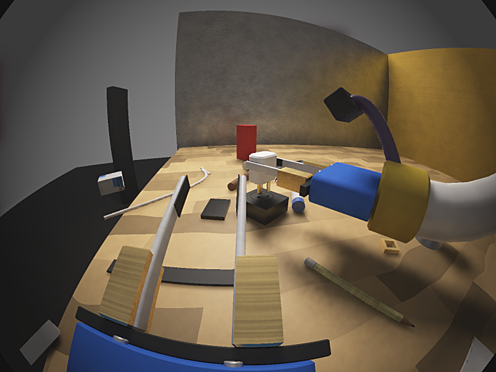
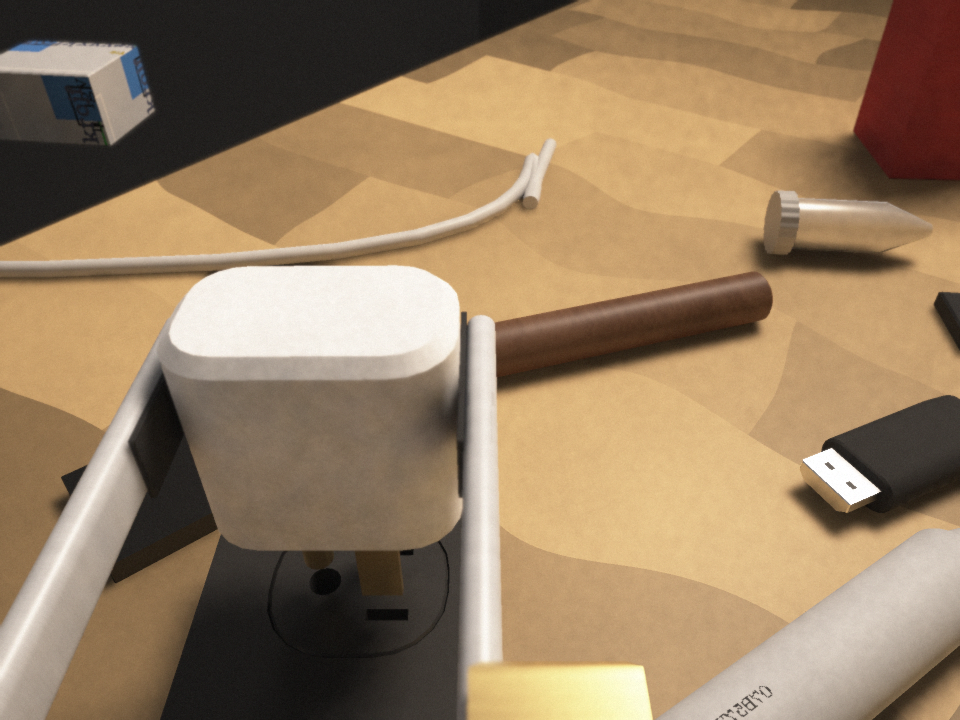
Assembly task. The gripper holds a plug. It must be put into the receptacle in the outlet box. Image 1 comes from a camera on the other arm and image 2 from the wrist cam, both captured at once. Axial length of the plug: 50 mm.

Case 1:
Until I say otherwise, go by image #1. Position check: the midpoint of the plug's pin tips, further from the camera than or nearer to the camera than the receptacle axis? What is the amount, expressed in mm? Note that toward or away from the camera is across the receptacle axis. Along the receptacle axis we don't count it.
0.1 mm nearer

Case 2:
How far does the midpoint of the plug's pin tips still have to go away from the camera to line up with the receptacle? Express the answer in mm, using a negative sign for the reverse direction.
0.1

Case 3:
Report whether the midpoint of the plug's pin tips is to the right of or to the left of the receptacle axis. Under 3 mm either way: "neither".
neither
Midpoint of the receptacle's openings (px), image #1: (261, 195)
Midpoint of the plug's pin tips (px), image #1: (262, 191)
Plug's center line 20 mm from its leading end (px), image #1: (262, 177)
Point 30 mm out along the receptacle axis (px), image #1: (262, 174)
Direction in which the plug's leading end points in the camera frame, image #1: [-0.01, 0.93, 0.38]
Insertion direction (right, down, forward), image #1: [-0.01, 0.93, 0.37]
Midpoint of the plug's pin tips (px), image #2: (355, 559)
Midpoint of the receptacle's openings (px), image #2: (360, 581)
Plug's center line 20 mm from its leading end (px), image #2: (340, 475)
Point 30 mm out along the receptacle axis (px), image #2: (338, 456)
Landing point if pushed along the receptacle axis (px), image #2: (359, 582)
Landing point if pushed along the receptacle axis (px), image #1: (261, 195)

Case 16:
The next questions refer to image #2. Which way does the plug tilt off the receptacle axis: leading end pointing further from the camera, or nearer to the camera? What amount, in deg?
0.0°
